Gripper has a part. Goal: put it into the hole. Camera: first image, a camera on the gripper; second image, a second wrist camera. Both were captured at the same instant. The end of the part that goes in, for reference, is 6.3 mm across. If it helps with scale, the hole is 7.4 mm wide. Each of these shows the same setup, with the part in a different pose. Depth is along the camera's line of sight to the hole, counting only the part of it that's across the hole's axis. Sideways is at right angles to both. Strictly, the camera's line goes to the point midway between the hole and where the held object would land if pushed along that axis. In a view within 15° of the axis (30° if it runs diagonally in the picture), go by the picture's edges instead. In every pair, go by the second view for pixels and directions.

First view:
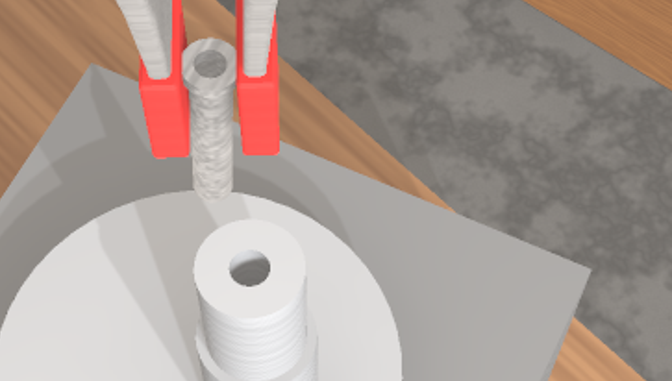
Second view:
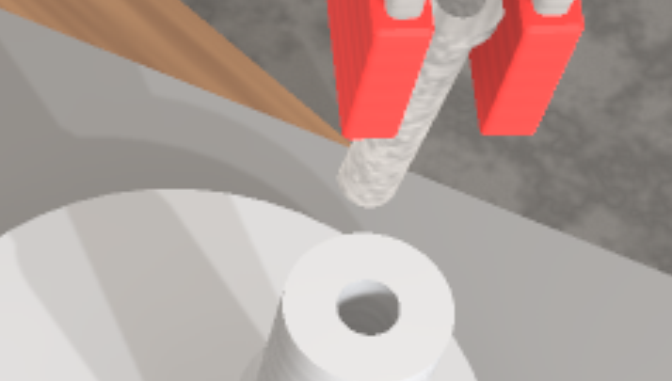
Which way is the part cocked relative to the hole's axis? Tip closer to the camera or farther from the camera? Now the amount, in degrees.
farther, 1°

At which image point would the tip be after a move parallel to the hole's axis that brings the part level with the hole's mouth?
[326, 297]

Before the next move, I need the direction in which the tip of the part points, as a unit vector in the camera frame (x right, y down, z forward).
[-0.04, 0.35, 0.93]

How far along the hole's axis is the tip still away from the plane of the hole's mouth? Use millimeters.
25.6 mm

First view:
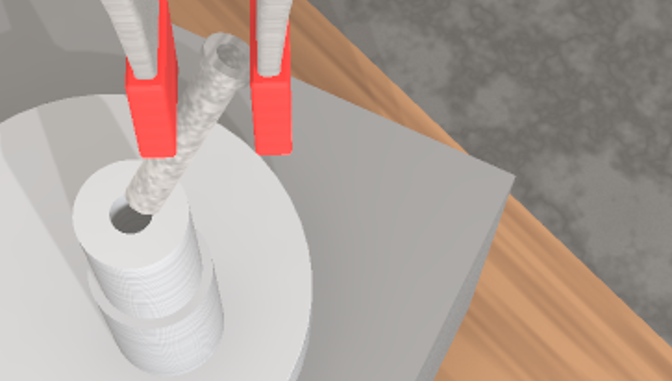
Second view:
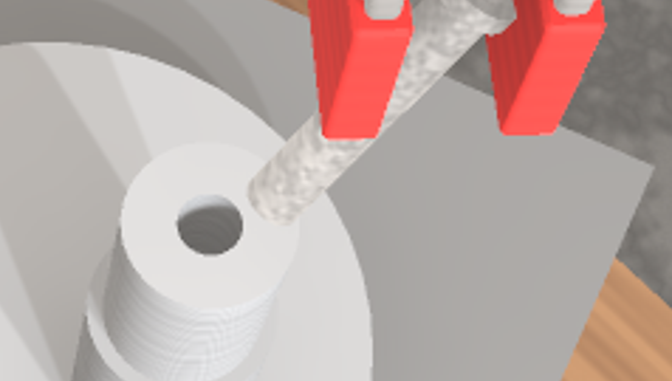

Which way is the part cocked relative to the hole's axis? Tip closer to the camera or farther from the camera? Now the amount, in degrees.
closer, 27°

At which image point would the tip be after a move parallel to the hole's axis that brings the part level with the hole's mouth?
[249, 258]

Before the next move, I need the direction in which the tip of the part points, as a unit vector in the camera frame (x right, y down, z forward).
[-0.45, 0.48, 0.75]

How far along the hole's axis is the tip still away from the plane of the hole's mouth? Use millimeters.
16.2 mm

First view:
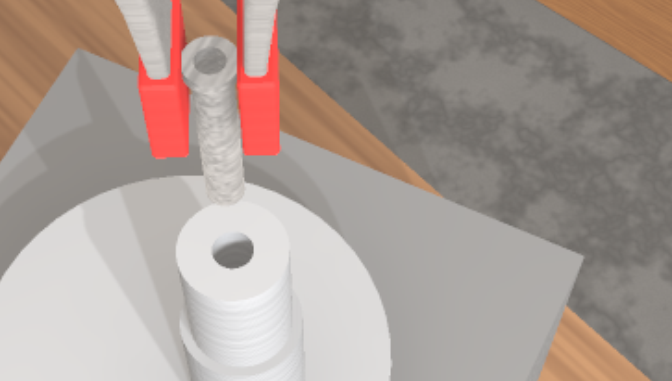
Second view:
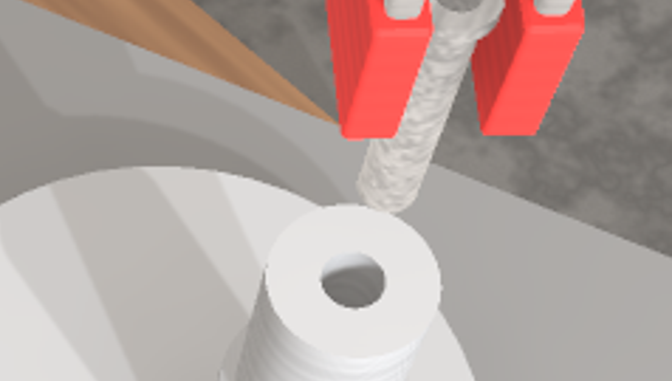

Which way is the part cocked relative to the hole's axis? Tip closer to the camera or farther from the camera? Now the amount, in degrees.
0°

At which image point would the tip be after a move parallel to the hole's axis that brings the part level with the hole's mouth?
[353, 280]

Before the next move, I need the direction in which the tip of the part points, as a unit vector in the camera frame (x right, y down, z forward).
[0.02, 0.39, 0.92]

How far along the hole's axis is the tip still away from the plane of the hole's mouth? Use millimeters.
20.1 mm

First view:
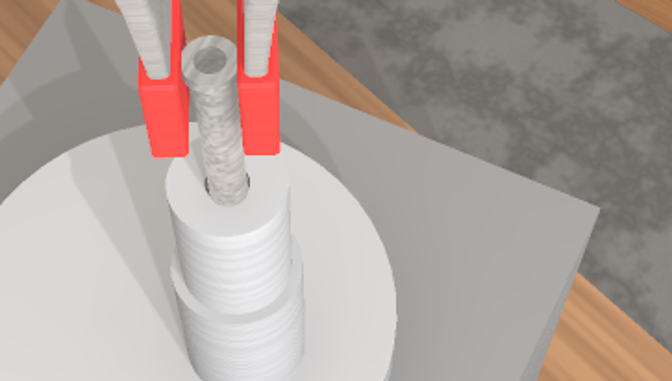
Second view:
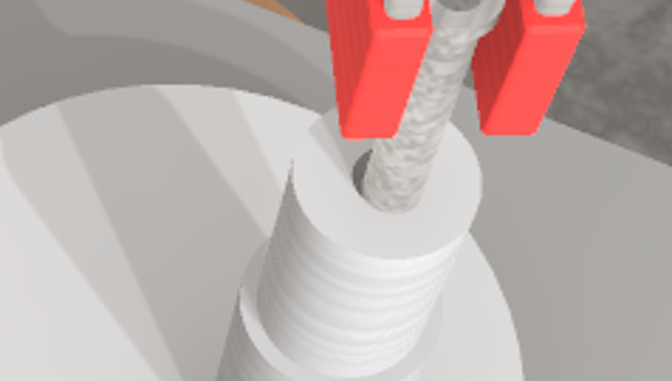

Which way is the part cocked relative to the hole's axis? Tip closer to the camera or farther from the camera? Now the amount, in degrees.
0°

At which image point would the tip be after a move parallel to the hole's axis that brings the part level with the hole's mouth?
[391, 191]

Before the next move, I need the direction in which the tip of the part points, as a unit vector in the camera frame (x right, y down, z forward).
[0.04, 0.39, 0.92]

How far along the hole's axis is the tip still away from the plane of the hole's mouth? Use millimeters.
0.5 mm
